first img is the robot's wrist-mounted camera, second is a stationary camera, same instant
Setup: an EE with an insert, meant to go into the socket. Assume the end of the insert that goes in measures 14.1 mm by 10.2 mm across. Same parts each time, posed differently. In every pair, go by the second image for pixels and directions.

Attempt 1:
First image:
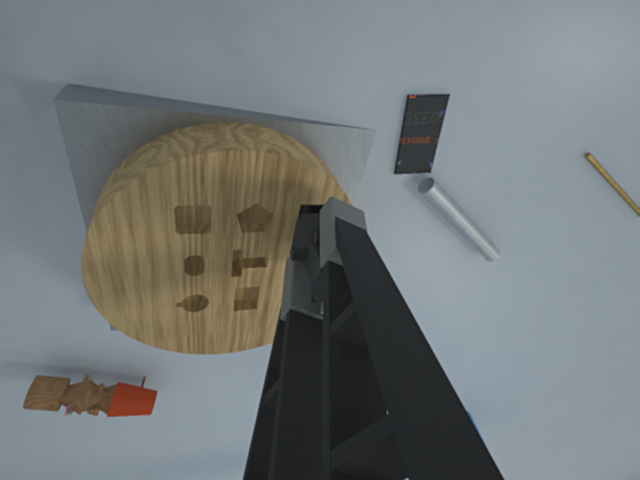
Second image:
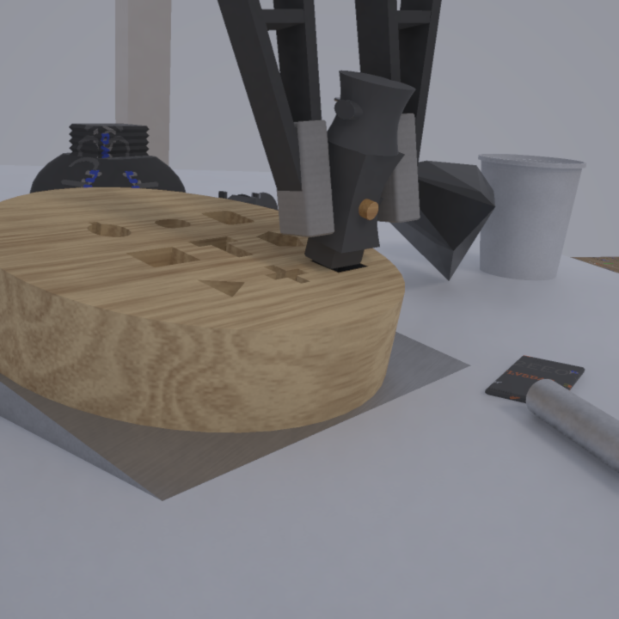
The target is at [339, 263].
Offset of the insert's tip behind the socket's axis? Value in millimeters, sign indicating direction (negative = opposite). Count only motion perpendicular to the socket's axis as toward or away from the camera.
-2

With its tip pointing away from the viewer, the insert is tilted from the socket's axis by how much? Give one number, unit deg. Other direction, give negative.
2

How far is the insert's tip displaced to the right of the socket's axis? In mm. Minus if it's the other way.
-2

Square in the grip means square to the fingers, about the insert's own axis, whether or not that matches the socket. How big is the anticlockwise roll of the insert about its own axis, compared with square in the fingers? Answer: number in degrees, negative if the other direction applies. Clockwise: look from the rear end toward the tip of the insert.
15
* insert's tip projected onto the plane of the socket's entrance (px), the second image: [331, 264]
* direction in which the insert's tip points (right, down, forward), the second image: [-0.22, 0.90, 0.37]

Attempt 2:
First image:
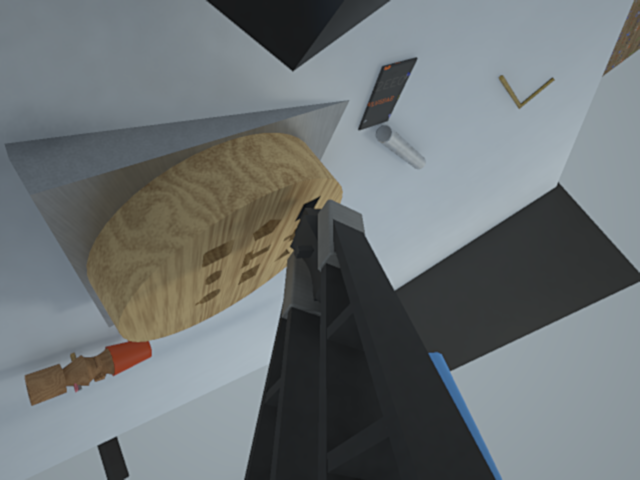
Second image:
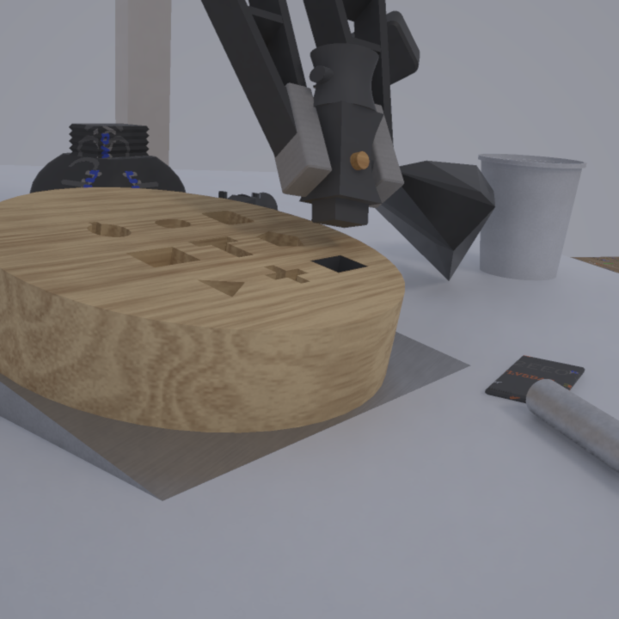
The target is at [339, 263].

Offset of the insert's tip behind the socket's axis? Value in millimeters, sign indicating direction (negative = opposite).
13

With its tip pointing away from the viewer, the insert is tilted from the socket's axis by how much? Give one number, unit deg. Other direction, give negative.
-23

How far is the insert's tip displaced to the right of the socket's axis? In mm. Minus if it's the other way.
-2

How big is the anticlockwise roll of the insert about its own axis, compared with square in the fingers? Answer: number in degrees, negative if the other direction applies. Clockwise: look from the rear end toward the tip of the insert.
8
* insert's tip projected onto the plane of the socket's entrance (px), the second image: [334, 250]
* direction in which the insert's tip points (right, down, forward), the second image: [-0.03, 1.00, -0.06]

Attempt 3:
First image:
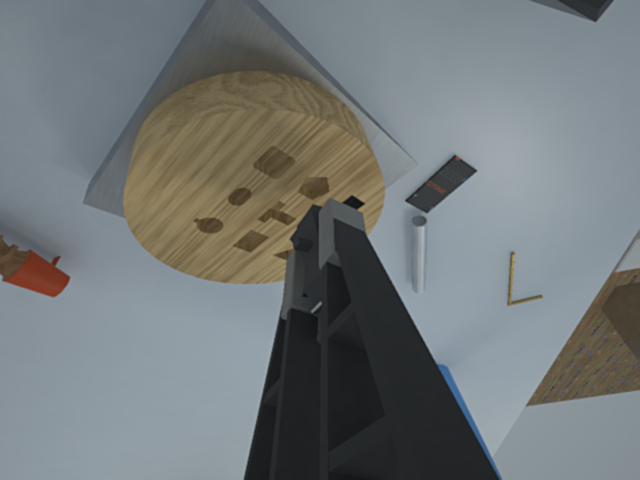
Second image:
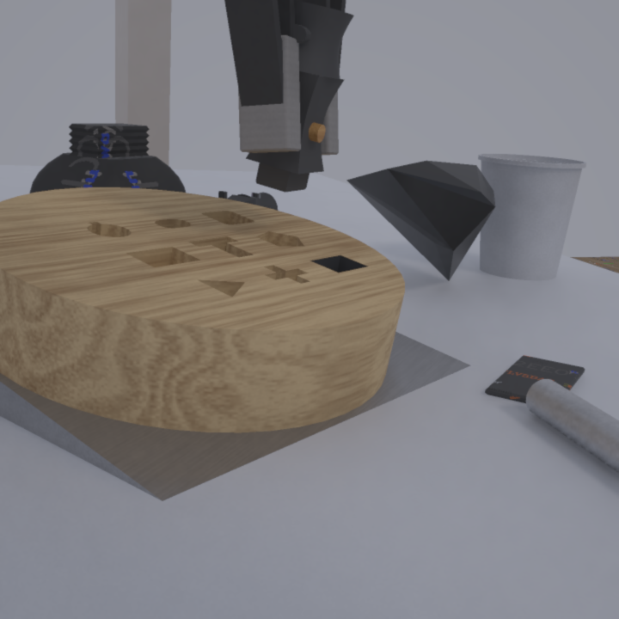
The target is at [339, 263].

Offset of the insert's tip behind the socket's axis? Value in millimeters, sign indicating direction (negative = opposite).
13

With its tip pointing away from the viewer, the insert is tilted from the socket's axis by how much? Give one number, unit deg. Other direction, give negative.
-3

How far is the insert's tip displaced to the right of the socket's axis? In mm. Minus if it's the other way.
-21

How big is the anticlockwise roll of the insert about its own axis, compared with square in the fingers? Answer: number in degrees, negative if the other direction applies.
0
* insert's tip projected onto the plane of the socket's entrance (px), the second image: [272, 238]
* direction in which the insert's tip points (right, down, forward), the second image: [-0.21, 0.93, 0.29]

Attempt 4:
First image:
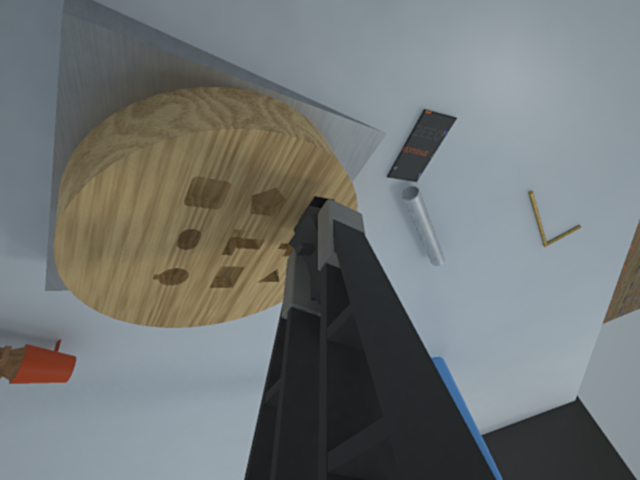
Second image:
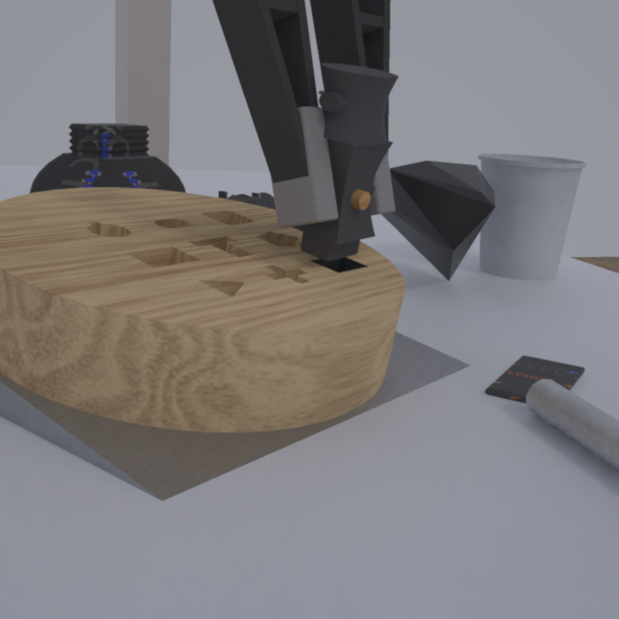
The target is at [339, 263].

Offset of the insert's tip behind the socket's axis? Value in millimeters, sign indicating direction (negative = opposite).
-1

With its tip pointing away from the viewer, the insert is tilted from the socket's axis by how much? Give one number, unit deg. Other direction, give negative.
2

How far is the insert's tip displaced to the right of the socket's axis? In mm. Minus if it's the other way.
-4

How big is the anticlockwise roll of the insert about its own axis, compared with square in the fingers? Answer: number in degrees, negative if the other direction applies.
0
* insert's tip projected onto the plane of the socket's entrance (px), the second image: [327, 261]
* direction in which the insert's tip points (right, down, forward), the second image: [-0.15, 0.92, 0.37]

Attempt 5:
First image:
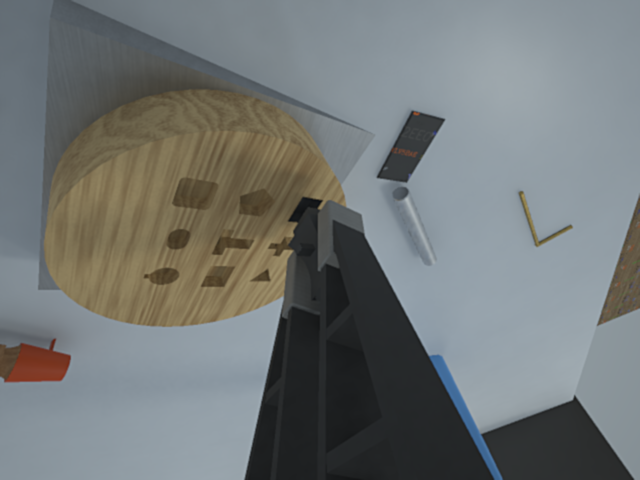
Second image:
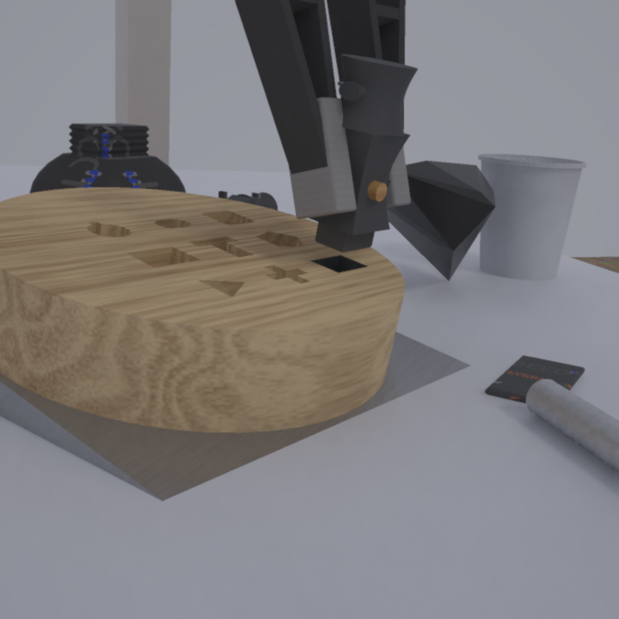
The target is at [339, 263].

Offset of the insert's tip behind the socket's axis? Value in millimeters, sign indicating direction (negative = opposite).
0

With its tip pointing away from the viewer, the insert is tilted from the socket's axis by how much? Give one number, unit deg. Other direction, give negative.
0

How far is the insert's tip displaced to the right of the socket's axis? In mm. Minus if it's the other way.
0

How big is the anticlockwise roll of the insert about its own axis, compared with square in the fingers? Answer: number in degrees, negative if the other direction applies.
0
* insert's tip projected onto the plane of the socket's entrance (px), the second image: [339, 263]
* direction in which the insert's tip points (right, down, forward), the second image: [-0.18, 0.92, 0.34]
